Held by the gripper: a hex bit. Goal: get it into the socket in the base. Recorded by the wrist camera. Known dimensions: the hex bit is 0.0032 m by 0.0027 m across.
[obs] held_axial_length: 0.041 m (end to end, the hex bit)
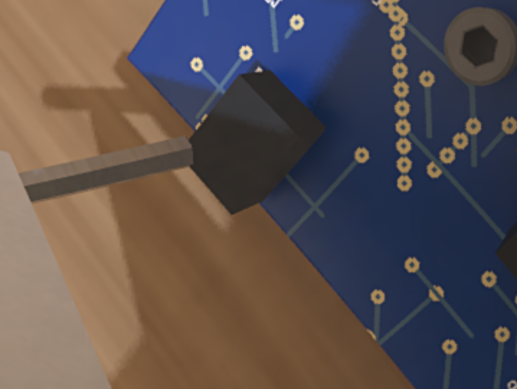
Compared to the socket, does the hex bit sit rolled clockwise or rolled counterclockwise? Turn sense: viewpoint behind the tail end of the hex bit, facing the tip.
counterclockwise

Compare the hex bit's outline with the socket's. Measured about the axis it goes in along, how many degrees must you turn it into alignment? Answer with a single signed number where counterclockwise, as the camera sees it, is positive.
-6 degrees

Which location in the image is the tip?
(187, 151)

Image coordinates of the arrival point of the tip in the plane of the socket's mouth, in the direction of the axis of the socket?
(216, 143)

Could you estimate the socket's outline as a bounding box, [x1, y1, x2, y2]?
[461, 26, 496, 66]

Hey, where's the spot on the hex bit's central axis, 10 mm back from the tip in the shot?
(90, 174)

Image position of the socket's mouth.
(478, 46)

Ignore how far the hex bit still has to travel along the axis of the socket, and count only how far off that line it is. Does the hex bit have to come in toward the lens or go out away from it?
in

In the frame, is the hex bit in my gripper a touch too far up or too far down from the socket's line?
down

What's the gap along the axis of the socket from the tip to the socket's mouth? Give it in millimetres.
Hard to tell when looking along the axis: about 0 to 8 mm. A side view would help.

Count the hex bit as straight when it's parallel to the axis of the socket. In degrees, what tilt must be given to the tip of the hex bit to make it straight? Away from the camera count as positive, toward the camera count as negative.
+32°

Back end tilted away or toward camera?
away

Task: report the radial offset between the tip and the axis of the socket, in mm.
28.1
